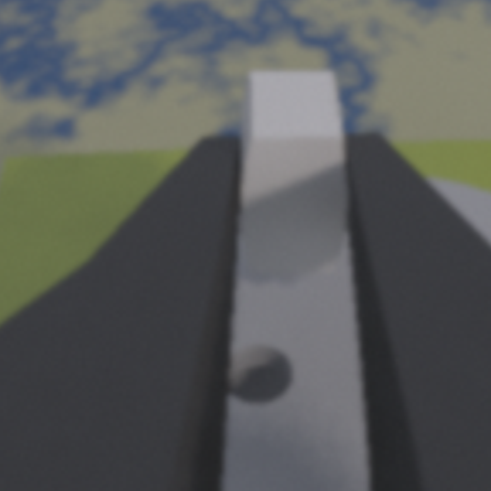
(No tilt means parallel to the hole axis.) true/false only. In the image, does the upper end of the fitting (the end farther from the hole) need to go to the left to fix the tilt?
true
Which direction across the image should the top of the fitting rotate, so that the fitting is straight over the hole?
Left
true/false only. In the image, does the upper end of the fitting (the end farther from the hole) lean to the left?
false
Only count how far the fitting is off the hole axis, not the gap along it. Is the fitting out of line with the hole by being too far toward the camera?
No
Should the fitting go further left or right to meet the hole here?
left
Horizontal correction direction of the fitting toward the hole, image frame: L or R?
L
